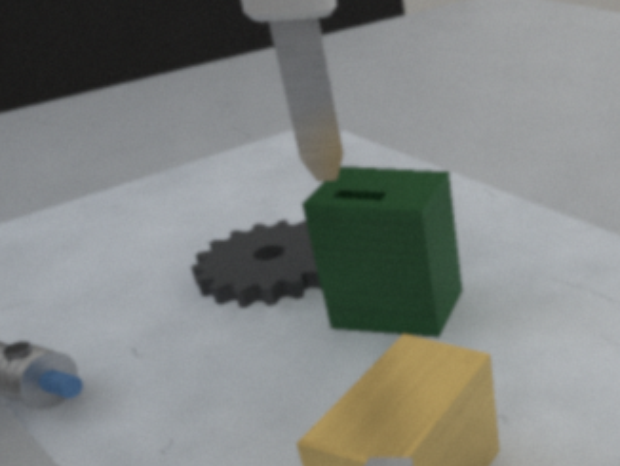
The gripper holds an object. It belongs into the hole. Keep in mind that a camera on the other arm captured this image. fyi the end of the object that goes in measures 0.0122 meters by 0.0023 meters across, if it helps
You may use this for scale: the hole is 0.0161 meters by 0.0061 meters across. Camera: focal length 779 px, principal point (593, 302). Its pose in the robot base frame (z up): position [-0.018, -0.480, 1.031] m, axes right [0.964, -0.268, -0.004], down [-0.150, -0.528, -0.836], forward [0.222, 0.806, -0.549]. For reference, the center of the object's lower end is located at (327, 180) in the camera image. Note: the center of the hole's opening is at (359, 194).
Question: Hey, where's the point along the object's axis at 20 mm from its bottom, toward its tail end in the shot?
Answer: (313, 114)

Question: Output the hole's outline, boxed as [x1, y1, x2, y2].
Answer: [331, 189, 387, 200]

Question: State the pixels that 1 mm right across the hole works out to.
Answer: 3.2

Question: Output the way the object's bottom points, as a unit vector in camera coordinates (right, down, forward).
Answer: [0.00, 0.84, 0.55]

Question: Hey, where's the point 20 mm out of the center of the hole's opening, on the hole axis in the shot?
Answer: (348, 134)

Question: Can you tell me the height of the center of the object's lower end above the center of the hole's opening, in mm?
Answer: 11

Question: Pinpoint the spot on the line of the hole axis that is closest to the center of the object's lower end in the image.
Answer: (353, 161)

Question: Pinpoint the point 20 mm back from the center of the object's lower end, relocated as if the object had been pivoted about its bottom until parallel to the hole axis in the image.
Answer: (313, 114)

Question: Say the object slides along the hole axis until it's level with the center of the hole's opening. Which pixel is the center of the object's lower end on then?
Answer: (334, 214)

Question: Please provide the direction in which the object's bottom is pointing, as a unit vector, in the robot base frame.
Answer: [0.00, 0.00, -1.00]

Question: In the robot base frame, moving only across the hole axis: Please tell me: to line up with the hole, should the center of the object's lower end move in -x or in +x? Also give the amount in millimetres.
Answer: 8 mm +x

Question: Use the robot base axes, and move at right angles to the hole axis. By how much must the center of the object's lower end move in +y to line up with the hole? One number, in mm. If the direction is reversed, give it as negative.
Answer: 12

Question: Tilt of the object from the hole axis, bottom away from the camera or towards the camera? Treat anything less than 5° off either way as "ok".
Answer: ok

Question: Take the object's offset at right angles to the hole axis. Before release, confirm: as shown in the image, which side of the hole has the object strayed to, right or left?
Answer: Left

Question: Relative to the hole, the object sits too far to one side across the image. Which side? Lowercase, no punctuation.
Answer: left

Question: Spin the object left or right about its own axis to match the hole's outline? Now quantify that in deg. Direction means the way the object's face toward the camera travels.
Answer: 24° left

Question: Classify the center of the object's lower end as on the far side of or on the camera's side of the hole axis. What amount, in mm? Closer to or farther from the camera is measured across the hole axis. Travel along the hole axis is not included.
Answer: 12 mm to the camera's side

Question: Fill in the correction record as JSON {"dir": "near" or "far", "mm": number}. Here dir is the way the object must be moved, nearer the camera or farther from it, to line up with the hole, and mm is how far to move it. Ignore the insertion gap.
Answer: {"dir": "far", "mm": 12}

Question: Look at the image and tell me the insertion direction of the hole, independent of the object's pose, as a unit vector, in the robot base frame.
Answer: [0.00, 0.00, -1.00]
